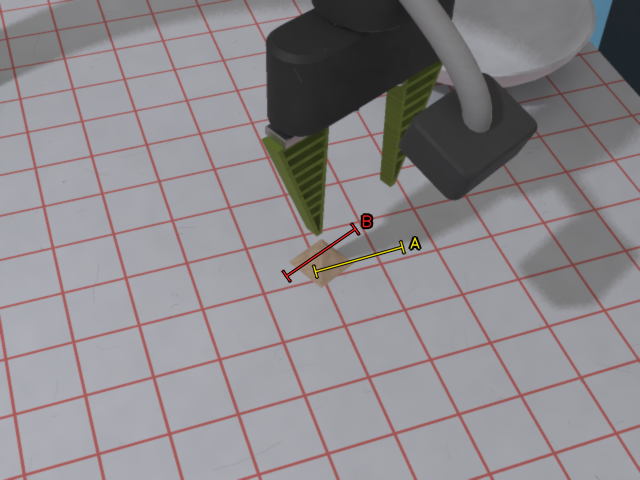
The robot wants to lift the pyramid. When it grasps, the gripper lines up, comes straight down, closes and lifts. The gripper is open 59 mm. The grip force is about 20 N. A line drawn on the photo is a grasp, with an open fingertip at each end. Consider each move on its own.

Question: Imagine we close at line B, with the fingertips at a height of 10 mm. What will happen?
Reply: It slips out of the fingers as they lift.

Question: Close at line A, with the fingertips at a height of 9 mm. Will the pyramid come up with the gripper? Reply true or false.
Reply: false
